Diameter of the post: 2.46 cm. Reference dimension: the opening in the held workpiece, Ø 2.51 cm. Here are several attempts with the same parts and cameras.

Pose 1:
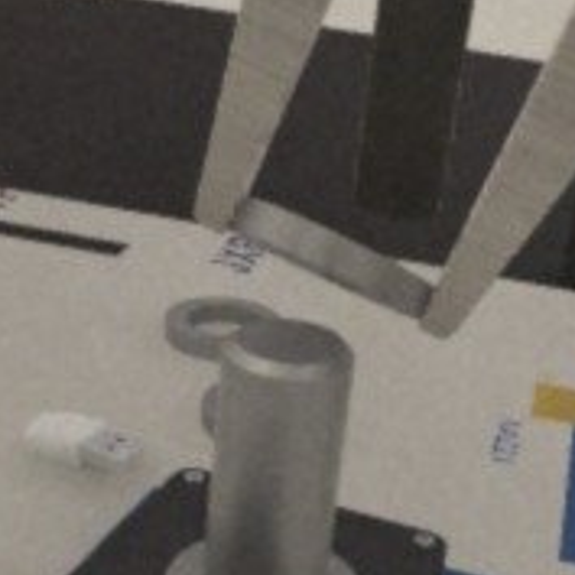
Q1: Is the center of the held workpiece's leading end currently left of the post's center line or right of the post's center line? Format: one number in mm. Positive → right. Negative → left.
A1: 5

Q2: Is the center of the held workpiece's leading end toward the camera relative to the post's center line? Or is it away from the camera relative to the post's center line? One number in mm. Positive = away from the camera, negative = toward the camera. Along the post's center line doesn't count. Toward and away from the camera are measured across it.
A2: 5

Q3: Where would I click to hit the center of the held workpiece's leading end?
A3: (323, 275)

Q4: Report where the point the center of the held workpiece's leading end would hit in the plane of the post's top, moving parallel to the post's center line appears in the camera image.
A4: (317, 332)

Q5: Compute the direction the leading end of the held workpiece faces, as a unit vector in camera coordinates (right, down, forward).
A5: [-0.43, 0.90, -0.05]

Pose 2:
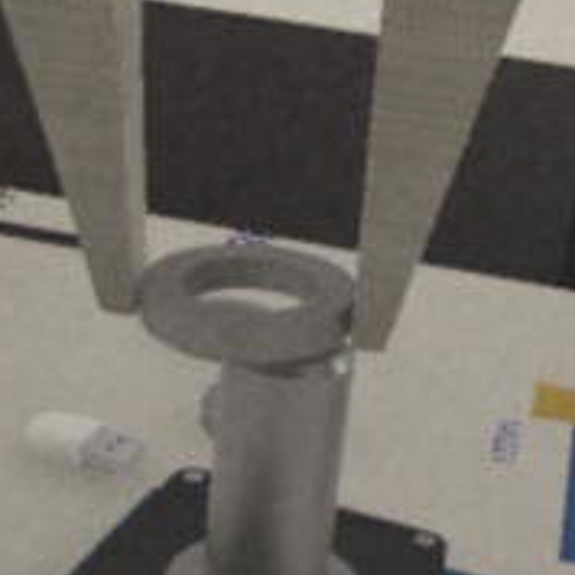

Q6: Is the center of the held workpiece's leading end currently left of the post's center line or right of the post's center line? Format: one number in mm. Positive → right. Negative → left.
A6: -8

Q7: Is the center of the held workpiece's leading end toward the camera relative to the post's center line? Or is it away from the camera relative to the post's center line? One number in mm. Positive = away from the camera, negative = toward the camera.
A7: -1

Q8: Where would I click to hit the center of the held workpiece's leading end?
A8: (248, 316)

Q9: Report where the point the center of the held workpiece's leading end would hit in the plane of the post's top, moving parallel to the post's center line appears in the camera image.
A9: (246, 337)

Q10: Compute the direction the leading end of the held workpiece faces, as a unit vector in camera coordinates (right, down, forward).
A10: [-0.07, 0.92, 0.39]

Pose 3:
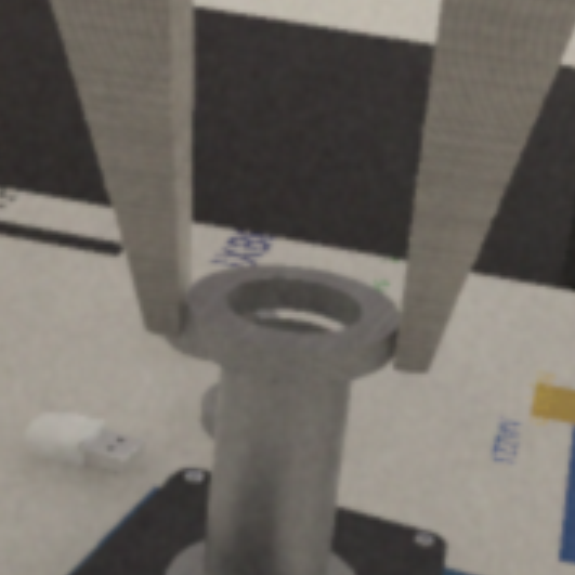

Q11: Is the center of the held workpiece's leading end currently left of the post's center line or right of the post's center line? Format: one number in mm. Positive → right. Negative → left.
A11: 0

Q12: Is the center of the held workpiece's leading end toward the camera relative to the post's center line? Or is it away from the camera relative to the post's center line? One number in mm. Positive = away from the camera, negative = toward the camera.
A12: 0

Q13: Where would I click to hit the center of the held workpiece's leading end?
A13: (290, 337)

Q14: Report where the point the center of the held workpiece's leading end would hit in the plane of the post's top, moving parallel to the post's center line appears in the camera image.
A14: (290, 340)

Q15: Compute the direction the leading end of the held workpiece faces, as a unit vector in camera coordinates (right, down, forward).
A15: [-0.12, 0.92, 0.37]

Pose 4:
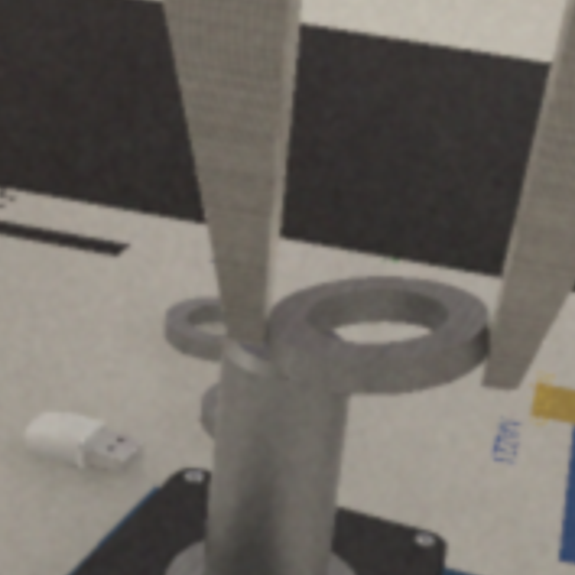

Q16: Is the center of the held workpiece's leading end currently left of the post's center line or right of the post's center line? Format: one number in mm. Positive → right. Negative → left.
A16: 16

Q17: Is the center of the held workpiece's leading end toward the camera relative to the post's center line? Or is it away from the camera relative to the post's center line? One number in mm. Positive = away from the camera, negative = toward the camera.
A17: -9

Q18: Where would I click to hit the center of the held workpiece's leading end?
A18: (378, 349)

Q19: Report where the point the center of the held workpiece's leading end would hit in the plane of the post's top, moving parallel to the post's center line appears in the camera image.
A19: (375, 371)

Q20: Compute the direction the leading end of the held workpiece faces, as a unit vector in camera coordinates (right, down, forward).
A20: [0.03, 0.93, 0.36]

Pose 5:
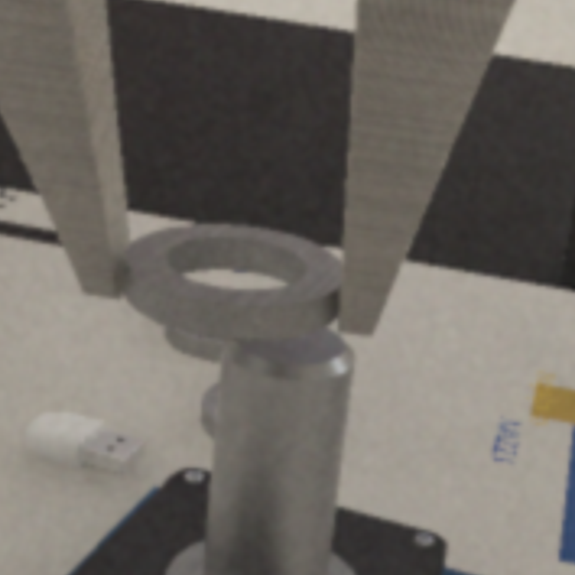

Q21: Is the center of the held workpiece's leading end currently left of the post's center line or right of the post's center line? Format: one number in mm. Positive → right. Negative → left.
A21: -11

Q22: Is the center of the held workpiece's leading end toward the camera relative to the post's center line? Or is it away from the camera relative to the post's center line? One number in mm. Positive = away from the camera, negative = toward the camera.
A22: -3

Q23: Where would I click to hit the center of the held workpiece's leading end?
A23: (233, 296)

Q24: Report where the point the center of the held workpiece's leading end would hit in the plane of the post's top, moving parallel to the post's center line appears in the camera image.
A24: (229, 342)

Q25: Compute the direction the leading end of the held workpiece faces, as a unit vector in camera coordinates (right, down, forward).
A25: [-0.12, 0.92, 0.37]

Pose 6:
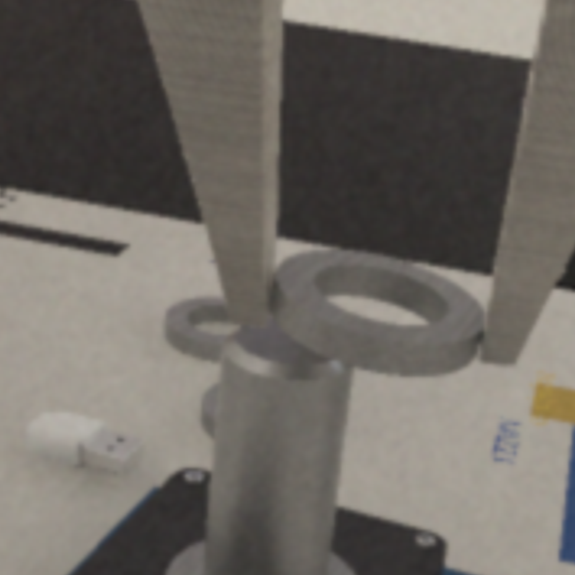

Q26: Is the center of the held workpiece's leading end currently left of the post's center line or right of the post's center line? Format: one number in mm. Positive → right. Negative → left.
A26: 15

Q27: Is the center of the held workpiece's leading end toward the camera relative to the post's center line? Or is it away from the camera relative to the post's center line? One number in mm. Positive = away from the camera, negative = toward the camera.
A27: -1

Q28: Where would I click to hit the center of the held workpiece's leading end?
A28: (373, 326)

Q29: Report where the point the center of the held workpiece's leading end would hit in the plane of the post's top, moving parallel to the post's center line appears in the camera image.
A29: (370, 352)

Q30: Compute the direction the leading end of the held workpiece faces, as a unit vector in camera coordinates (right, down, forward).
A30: [-0.22, 0.90, 0.37]

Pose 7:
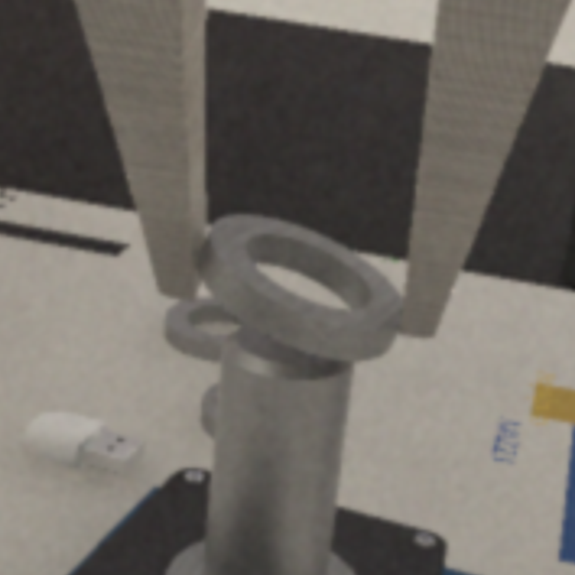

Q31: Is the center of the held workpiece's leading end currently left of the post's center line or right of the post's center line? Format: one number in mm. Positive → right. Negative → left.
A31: 0

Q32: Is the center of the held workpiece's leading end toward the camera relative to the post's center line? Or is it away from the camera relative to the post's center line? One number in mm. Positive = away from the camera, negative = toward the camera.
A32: 3

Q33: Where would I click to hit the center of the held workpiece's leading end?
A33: (295, 300)

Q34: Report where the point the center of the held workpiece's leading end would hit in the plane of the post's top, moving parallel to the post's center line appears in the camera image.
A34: (292, 335)

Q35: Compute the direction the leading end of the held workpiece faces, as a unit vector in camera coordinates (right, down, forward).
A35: [-0.42, 0.83, 0.37]

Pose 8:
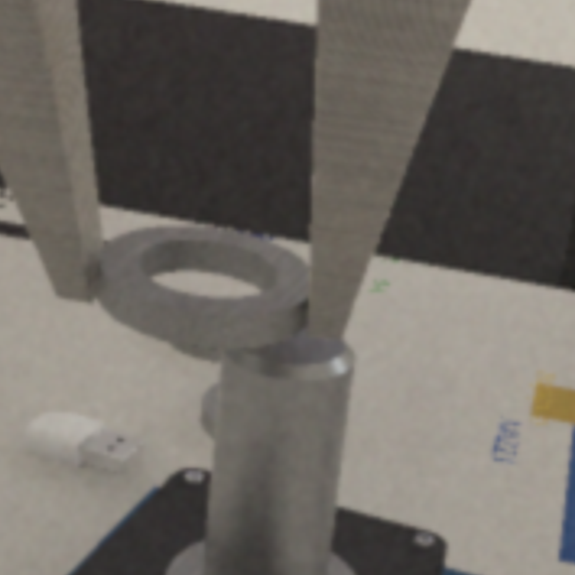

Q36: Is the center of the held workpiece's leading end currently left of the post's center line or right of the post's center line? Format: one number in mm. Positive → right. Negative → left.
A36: -16

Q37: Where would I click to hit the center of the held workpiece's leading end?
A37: (204, 300)

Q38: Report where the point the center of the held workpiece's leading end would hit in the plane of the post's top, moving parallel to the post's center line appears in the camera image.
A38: (201, 332)

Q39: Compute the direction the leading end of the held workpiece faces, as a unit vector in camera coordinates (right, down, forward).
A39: [-0.17, 0.90, 0.40]
